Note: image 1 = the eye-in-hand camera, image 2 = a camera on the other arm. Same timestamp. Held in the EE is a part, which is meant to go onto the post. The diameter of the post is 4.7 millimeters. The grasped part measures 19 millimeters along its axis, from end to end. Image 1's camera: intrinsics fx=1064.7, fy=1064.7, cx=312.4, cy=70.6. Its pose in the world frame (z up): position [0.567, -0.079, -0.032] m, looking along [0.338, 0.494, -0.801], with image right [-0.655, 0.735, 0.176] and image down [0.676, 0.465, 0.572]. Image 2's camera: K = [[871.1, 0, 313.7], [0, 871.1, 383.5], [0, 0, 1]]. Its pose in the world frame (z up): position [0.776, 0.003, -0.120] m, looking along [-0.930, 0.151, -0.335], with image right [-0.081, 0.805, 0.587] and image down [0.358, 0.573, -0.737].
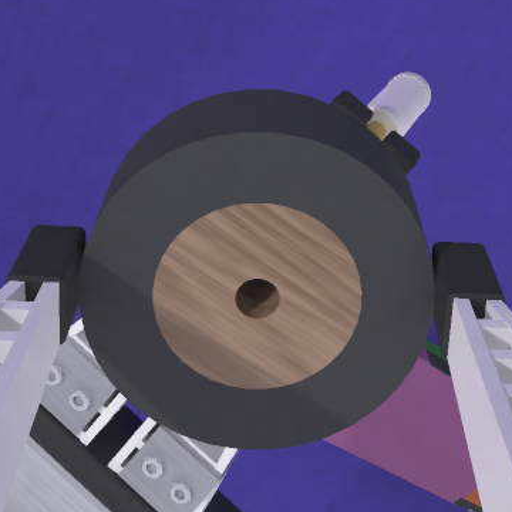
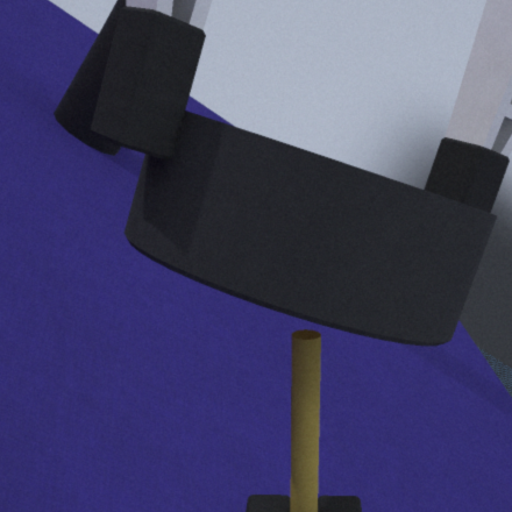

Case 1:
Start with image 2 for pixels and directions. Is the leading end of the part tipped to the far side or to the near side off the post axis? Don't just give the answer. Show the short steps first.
If it were straight, the part would be seen about 73° from end-on
It's seen about 82° from end-on
Its back end leans 82 - 73 = 9° to the far side, so its leading end points to the near side
So: near side

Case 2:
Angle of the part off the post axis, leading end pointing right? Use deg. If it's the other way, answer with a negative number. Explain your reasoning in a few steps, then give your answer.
Leading end at [289, 286]
10 mm back along its center line: [310, 223]
If it were straight, that would be at [290, 221]
The difference has a component of 20.0 px right
At about 6.77 px/mm, that's 20.0 / 6.77 = 3.0 mm
Its back end leans asin(3.0 / 10) = 17° that way, so its leading end points left
So: -17

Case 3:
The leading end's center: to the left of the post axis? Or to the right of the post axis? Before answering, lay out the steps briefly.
Leading end at [289, 286], post at [306, 334]
Gap along the axis ≈ 8.3 mm
Pushed straight on, it lands at [289, 338]
Its miss has a component of 16.7 px left
Scale that way ≈ 6.4 px/mm
Offset = 16.7 / 6.4 = 2.6 mm
So: left

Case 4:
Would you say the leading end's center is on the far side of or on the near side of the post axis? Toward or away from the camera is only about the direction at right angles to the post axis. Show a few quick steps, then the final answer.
Image 2: leading end at [289, 286], post at [306, 334]
Image 1: leading end at [260, 238], post at [295, 222]
Let g be the gap along the axis, d the offset away from image 2's camera, and s the offset to the right in image 2
s ≈ -2.6 mm
In image 2 it looks 7.2 mm out along the axis: 0.94 g + 0.34 d = 7.2
In image 1 it looks 5.6 mm out along the axis: 0.47 g - 0.88 d - 0.02 s = 5.6
Solving: g = 8.3 mm, d = -1.9 mm
So: near side
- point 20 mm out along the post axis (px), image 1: [253, 270]
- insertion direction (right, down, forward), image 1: [0.30, -0.23, 0.93]
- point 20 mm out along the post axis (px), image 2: [308, 207]
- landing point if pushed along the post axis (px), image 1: [277, 219]
